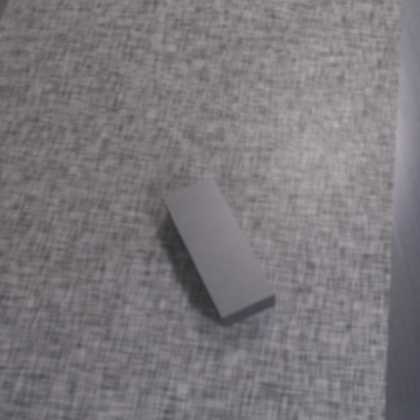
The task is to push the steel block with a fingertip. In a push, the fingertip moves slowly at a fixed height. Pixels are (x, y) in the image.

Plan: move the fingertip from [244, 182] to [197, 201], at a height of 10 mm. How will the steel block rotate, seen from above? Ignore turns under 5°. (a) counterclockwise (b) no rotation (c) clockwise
a
